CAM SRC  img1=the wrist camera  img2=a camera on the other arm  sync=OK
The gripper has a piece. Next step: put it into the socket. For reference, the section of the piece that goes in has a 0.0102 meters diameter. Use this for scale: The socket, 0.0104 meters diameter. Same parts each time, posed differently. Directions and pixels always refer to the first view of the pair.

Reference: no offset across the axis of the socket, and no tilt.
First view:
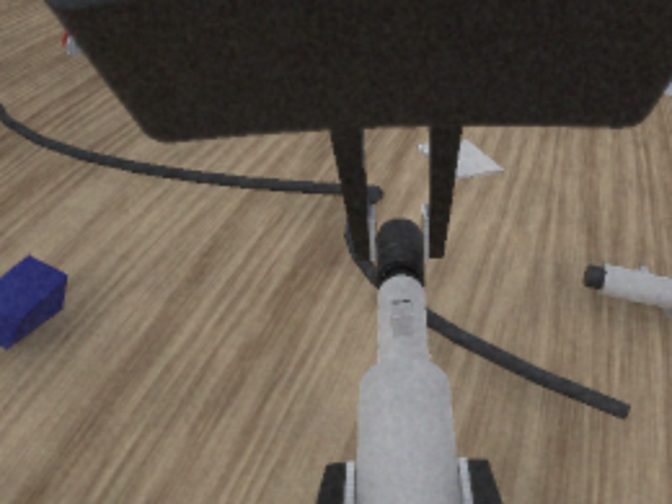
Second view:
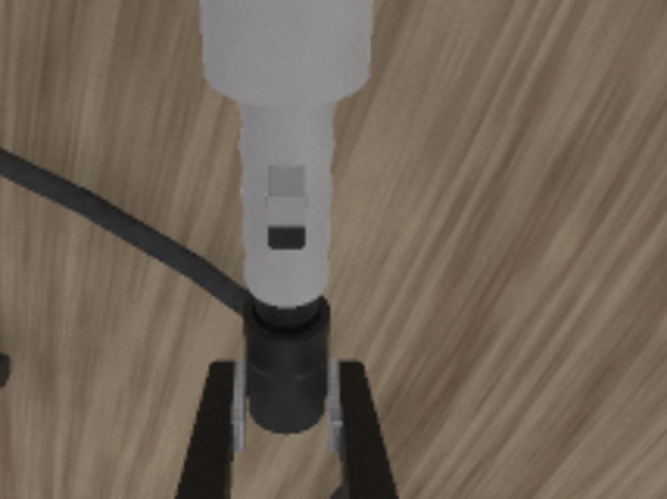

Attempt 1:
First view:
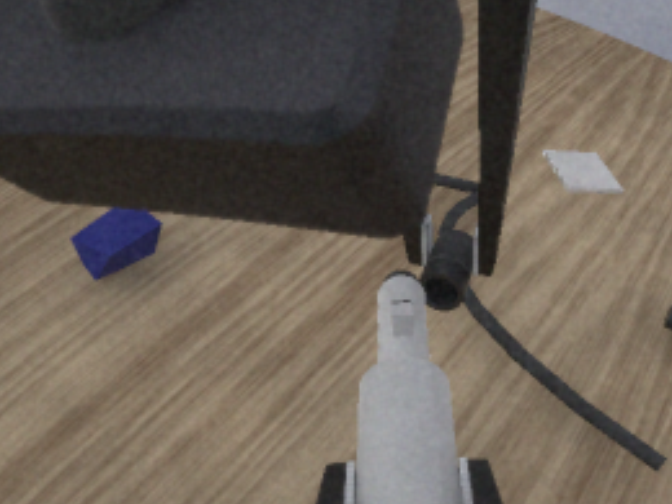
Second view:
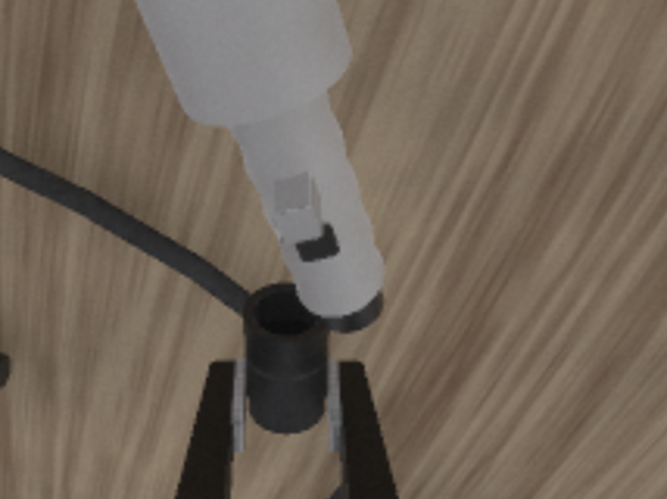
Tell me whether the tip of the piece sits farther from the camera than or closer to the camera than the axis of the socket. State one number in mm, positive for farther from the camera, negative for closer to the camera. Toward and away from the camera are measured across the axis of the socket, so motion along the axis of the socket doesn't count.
-2.8
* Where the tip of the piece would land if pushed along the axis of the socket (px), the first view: (406, 270)

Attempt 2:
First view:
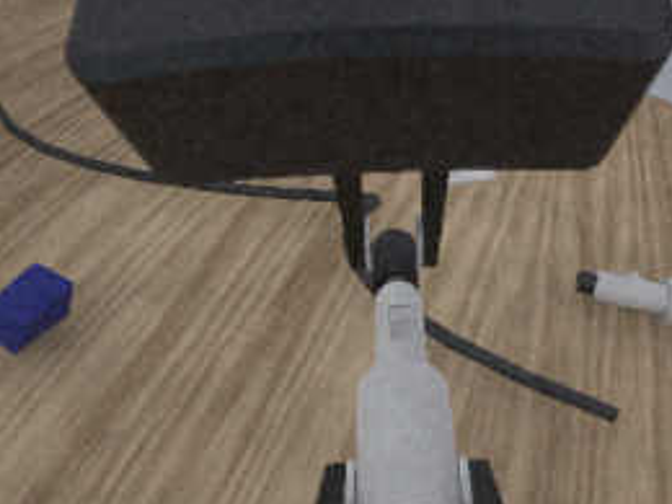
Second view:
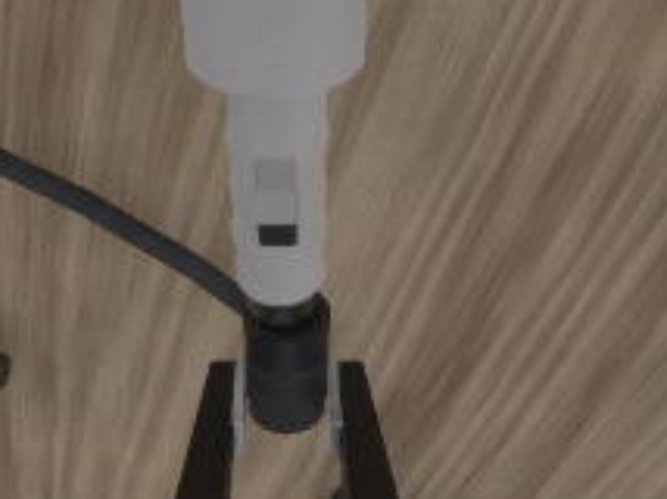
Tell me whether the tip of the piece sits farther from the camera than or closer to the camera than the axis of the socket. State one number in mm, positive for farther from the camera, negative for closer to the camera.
-4.7
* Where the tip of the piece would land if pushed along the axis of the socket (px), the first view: (397, 277)
